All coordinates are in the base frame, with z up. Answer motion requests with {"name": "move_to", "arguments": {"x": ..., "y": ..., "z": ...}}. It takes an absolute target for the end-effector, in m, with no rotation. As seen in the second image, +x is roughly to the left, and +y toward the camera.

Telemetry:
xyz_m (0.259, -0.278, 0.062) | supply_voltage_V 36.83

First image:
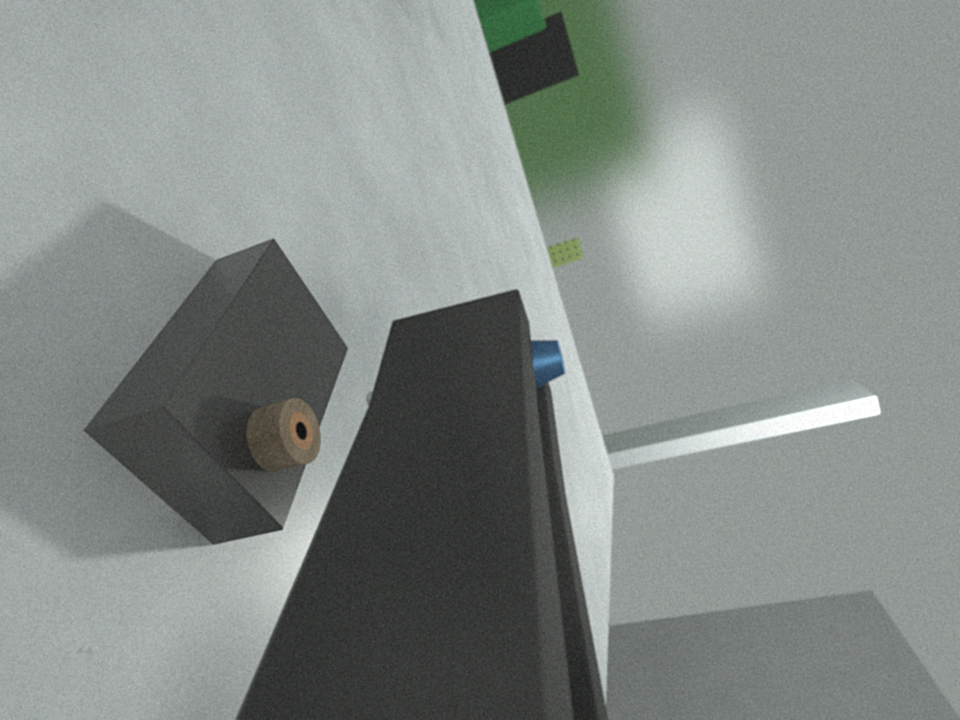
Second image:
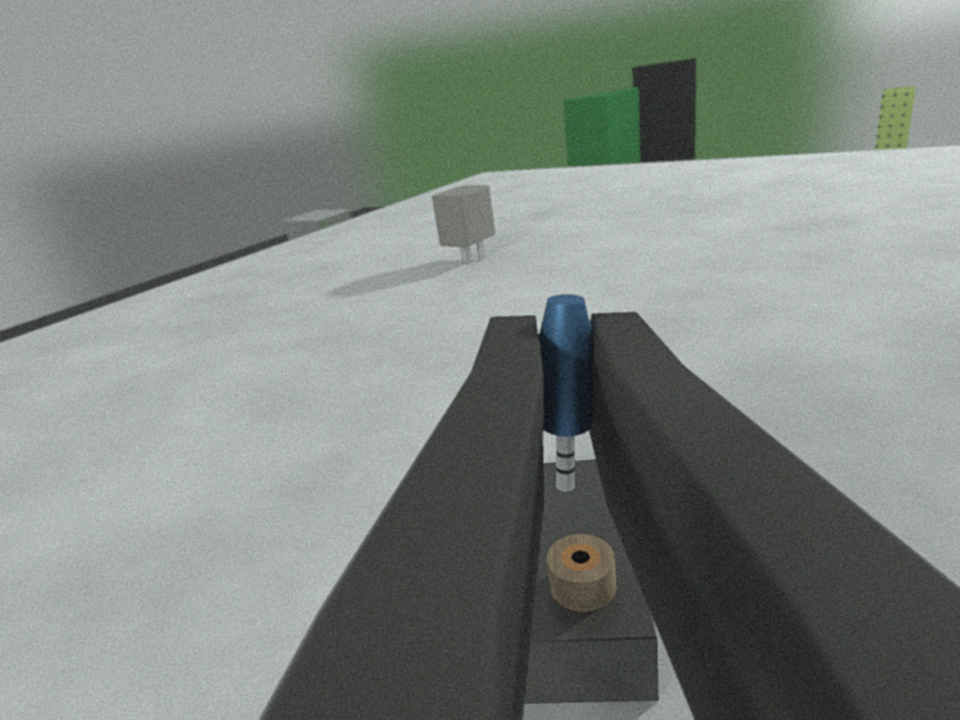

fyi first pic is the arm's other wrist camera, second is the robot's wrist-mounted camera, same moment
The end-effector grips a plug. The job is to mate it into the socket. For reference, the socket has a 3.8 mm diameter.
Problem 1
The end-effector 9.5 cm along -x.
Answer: {"name": "move_to", "arguments": {"x": 0.164, "y": -0.278, "z": 0.062}}
